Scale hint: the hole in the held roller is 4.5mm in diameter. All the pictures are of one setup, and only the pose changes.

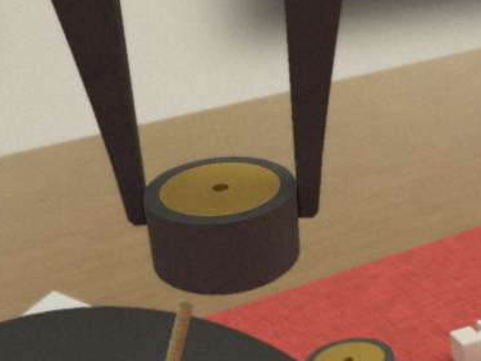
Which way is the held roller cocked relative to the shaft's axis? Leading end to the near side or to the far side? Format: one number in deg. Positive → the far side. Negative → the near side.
3

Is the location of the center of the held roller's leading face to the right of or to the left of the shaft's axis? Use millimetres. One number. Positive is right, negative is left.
8

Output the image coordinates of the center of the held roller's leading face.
(227, 255)

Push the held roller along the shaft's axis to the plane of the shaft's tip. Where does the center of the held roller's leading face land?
(214, 306)

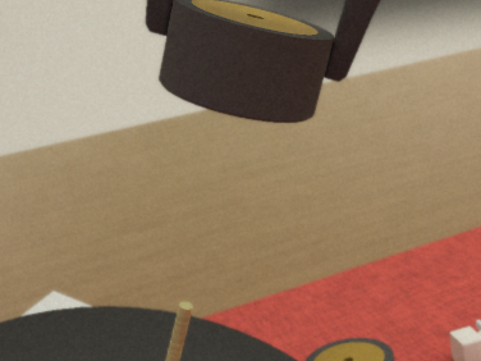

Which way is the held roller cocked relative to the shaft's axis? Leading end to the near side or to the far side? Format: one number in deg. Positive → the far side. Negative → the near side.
-5

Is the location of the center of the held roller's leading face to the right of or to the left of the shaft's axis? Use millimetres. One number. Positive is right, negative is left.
0

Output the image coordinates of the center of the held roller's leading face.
(237, 97)

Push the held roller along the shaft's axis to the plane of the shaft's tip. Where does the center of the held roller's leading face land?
(187, 301)

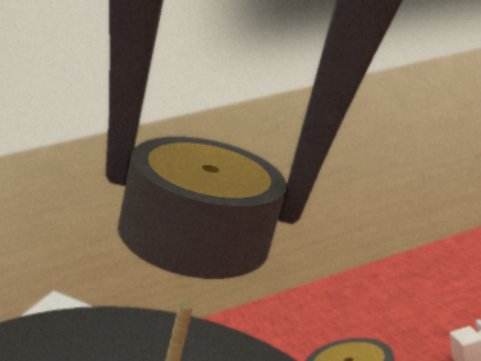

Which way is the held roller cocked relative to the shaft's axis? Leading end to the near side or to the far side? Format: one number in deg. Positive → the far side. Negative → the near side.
0

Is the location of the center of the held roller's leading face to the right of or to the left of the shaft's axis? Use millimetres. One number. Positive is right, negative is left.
-2

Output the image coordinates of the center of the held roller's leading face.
(194, 239)

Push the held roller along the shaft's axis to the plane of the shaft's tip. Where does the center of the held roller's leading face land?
(177, 308)

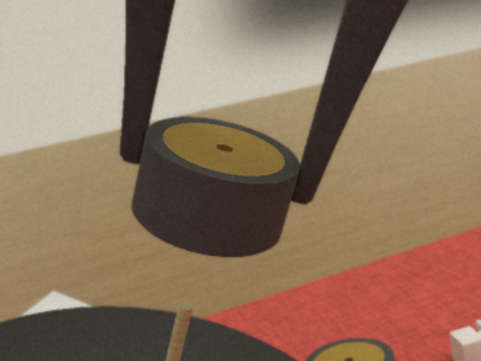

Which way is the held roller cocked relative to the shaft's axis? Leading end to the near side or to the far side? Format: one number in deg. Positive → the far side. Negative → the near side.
0

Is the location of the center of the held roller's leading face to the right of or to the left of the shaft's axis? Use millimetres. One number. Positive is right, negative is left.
0

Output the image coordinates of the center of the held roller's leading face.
(207, 219)

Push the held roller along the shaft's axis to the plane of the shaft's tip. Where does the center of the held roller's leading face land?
(186, 305)

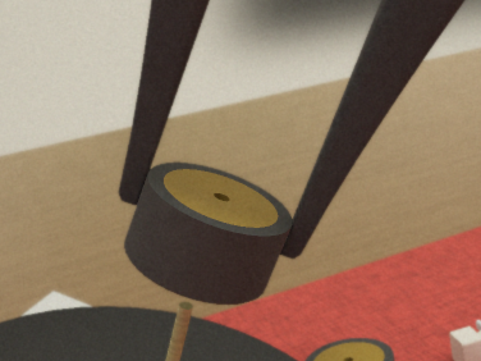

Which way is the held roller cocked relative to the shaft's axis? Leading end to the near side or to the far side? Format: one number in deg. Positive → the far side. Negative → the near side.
-3

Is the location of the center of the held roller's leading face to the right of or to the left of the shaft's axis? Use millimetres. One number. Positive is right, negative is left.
0

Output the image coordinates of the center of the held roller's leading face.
(196, 264)

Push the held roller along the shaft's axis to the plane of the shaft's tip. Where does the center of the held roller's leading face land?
(186, 305)

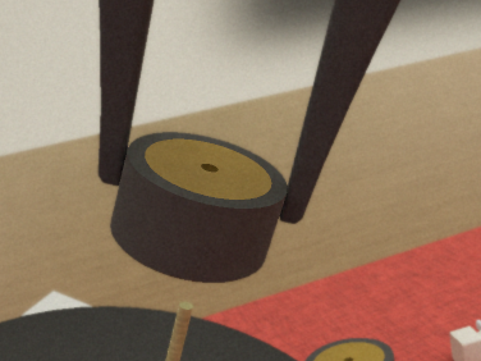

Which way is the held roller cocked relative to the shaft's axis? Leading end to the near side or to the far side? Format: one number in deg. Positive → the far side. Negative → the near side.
1

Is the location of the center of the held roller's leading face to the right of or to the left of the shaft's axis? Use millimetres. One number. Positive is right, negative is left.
-3

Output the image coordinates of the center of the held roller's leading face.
(189, 240)

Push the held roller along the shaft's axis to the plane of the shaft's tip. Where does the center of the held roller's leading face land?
(169, 321)

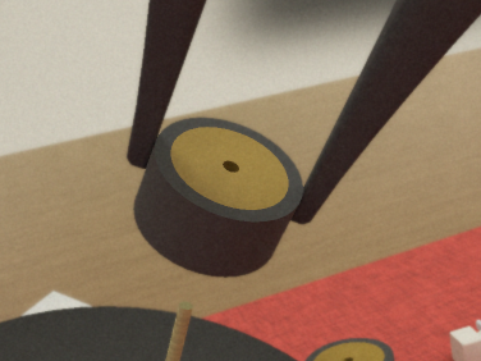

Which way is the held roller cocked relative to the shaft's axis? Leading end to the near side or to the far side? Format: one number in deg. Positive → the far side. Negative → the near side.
14

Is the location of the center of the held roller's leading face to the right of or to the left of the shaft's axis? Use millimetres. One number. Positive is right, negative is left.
0

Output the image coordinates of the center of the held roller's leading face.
(206, 223)

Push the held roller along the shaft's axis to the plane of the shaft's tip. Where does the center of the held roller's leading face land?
(188, 297)

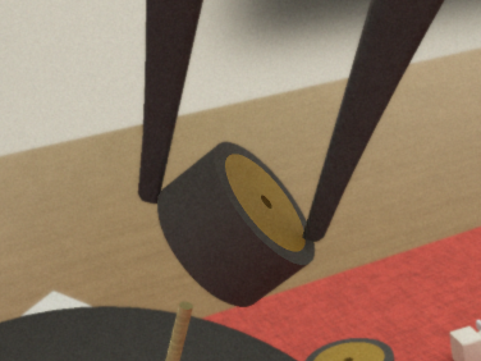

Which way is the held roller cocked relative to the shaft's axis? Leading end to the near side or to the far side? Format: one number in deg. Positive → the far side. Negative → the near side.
3

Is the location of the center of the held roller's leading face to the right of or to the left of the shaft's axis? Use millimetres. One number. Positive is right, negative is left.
2

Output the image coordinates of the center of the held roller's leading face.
(209, 245)

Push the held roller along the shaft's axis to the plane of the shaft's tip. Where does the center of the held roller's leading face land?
(195, 301)
